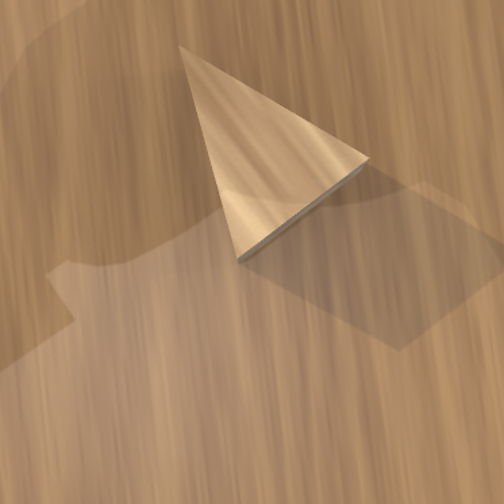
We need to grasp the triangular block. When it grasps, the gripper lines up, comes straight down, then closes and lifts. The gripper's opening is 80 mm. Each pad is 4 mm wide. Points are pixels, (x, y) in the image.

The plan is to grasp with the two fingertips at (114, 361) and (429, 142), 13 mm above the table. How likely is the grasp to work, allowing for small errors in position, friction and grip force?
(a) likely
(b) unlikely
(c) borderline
b
